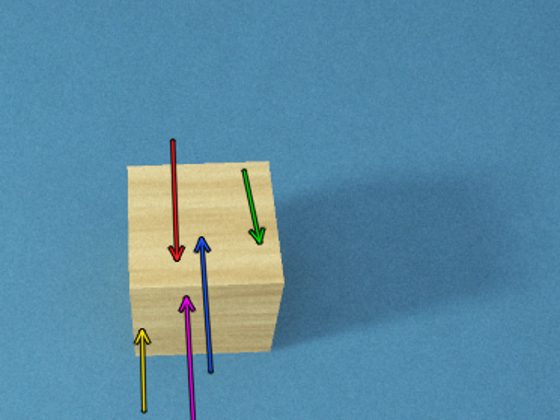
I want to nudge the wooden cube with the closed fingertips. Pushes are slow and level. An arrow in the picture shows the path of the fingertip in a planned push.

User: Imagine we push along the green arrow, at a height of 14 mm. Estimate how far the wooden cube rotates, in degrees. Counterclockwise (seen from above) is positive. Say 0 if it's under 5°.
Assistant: -34
